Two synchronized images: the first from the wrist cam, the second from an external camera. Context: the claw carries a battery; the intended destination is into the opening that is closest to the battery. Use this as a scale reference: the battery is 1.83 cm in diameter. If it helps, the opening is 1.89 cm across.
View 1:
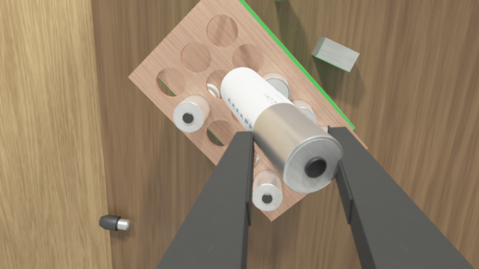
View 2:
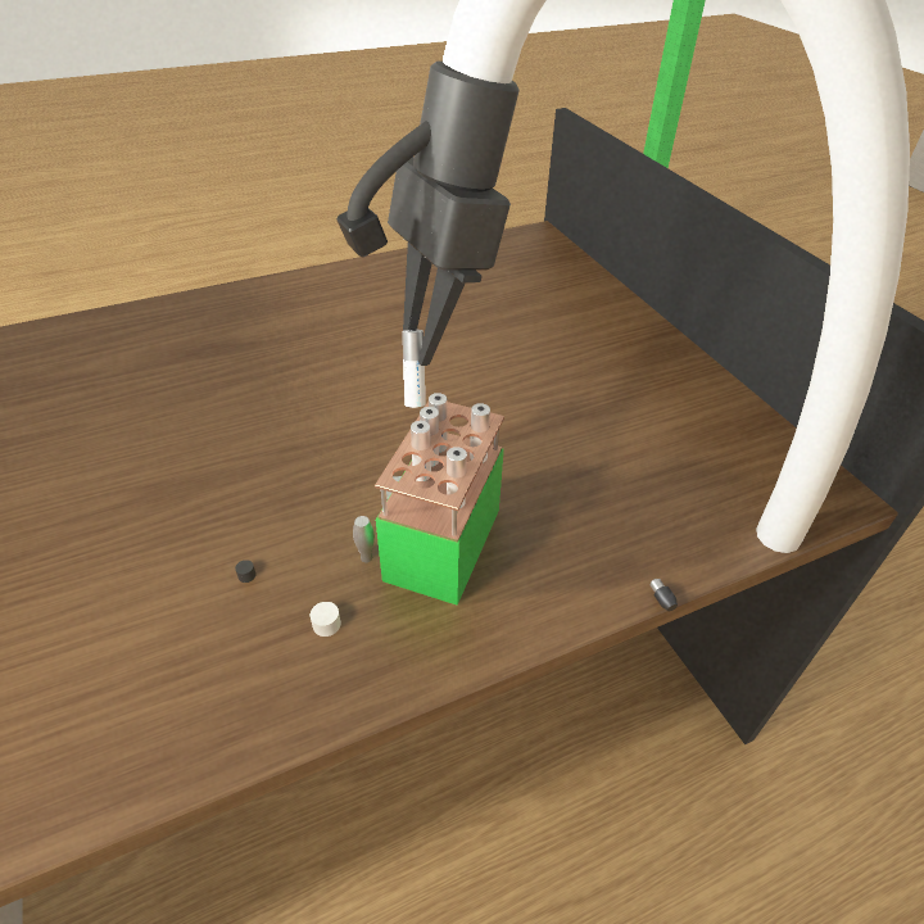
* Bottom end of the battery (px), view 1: (240, 87)
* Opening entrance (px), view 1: (248, 59)
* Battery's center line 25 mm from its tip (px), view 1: (261, 110)
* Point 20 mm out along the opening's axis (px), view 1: (245, 63)
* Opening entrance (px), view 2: (411, 458)
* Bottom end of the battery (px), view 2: (415, 404)
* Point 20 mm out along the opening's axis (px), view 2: (411, 443)
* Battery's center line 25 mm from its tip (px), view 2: (414, 377)
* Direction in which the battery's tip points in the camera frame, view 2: [0.01, 0.94, 0.33]
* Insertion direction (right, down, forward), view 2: [-0.02, 0.72, 0.70]
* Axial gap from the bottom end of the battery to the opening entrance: 63 mm
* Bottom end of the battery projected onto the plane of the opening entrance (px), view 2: (417, 456)
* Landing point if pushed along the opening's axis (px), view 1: (249, 69)
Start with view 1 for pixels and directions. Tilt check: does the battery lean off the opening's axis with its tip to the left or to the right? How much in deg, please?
23° left
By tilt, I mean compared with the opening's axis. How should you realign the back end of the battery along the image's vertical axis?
Tilt it up
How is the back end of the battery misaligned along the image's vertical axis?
Tilted down
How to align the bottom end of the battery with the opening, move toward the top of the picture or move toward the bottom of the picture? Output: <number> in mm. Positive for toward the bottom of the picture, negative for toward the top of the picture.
-6
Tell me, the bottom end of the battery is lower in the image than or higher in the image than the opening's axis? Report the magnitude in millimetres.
6 mm lower
